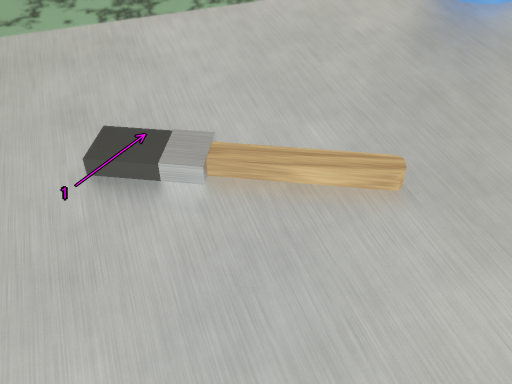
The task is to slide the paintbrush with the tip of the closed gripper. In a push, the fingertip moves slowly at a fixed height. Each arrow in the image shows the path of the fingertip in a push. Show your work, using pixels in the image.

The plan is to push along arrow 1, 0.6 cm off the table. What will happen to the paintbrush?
Center of mass: [221, 159]
Path: [75, 185] to [144, 134]
Looking along the push, its line passes 5.6 cm left of the center of mass.
Pushing on the left turns it clockwise.
Answer: It slides, and turns clockwise by about 25° (seen from above).
